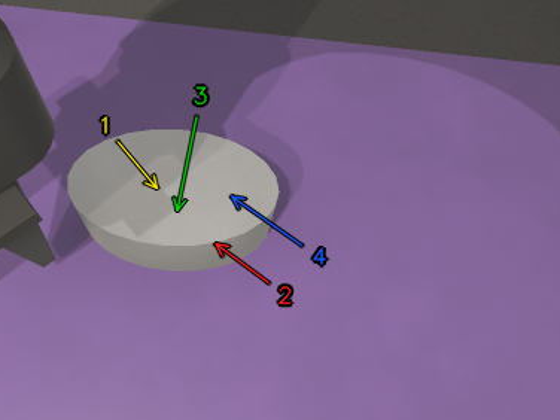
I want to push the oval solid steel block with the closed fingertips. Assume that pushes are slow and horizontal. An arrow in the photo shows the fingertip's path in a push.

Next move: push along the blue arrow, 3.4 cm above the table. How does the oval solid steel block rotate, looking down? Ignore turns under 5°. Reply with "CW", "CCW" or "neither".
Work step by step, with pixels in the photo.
The push goes from (301, 245) to (232, 196).
In the photo, it goes mostly left.
The center of mass is at (174, 201). Projected to the push's height, it's at (173, 188).
The push's line passes above the center of mass.
Pushing left, above the center of mass, turns it counterclockwise.
Answer: CCW
